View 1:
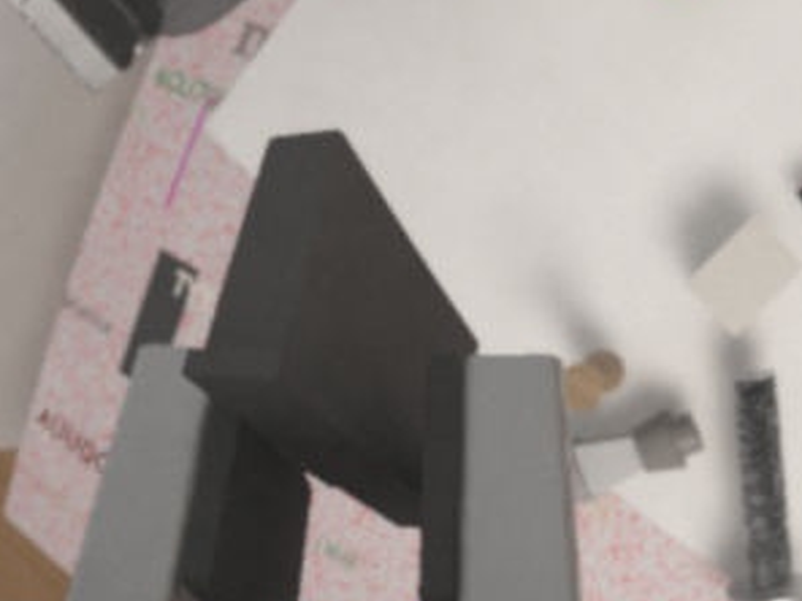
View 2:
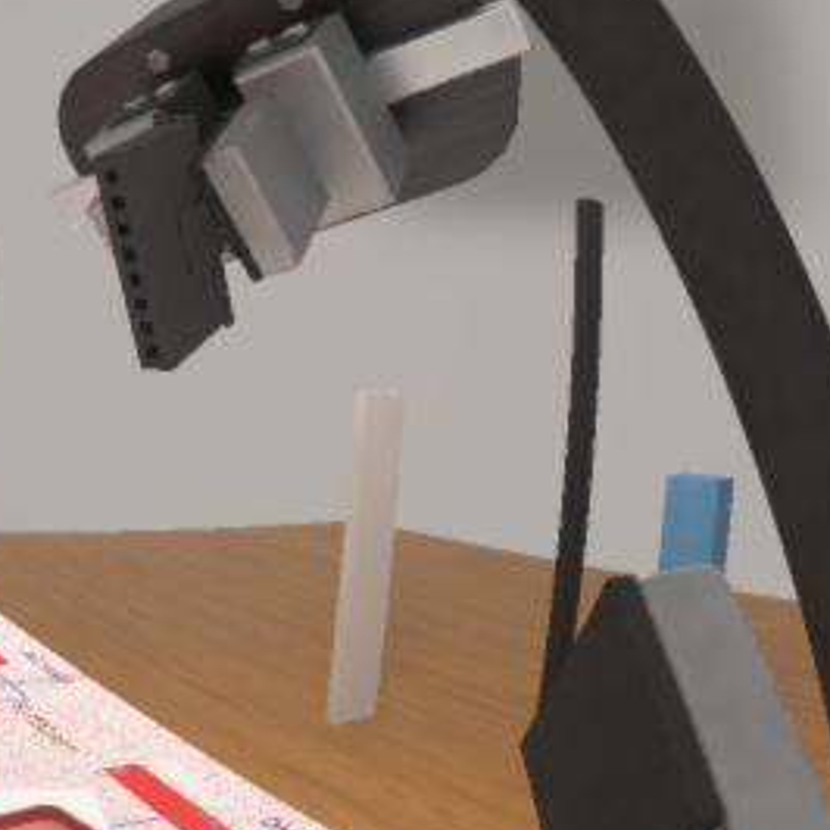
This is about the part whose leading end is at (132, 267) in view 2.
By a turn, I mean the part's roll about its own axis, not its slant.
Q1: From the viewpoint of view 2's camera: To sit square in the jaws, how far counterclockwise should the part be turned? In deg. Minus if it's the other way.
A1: +15
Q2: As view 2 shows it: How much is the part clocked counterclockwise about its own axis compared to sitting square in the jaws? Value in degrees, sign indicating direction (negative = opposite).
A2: -15
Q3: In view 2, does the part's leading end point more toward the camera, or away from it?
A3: toward
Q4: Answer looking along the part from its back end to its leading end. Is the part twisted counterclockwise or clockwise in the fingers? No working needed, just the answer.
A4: counterclockwise
